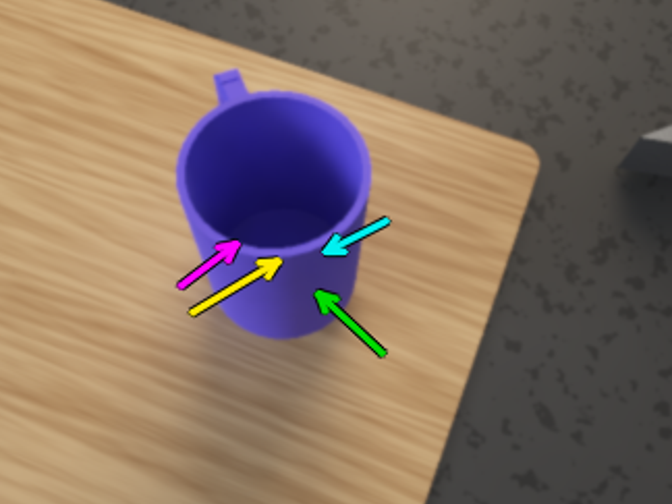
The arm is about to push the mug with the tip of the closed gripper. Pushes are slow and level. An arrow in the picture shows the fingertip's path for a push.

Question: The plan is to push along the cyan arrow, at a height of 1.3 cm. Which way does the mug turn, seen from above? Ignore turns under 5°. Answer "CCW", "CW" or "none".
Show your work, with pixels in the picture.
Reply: The push goes from (386, 221) to (326, 251).
In the picture, it goes mostly left.
The center of mass is at (276, 224). Projected to the push's height, it's at (278, 250).
The push's line passes below the center of mass.
Pushing left, below the center of mass, turns it clockwise.
Answer: CW
